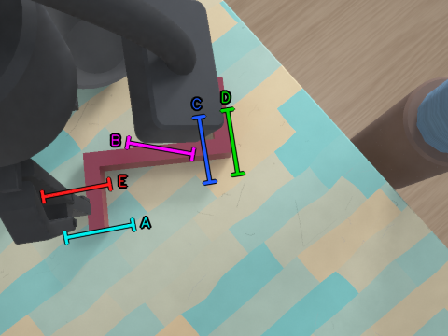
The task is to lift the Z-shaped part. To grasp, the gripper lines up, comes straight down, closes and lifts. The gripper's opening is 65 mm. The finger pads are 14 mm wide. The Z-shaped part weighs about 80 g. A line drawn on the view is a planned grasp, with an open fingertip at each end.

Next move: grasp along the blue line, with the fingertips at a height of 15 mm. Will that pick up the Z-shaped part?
Yes
